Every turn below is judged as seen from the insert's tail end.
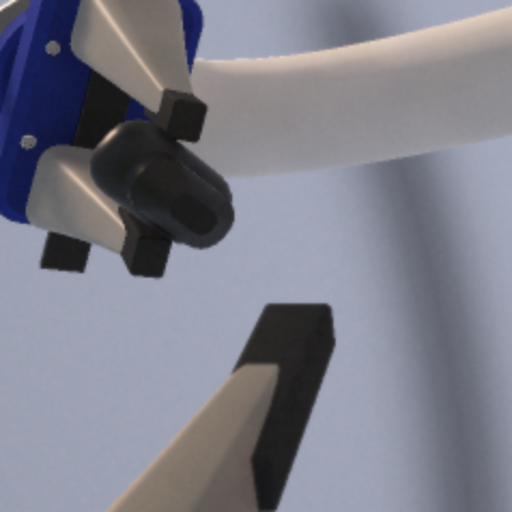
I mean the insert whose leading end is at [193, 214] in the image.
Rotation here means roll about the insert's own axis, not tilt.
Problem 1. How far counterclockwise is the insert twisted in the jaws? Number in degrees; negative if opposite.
28
